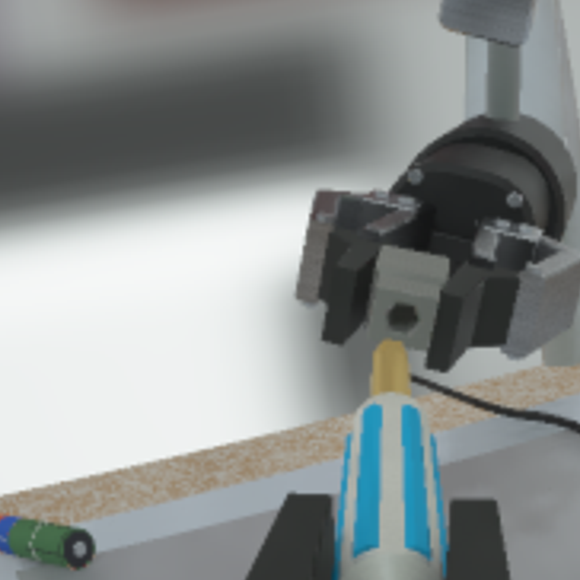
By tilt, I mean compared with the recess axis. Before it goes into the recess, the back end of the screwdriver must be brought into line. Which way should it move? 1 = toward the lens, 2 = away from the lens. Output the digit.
2

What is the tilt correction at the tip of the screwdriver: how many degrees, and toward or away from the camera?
4° toward the camera

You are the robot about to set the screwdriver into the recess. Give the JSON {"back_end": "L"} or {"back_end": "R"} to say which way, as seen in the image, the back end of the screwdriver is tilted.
{"back_end": "R"}

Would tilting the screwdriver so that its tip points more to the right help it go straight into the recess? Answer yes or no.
yes

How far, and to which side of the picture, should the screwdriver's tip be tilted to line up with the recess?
3° to the right
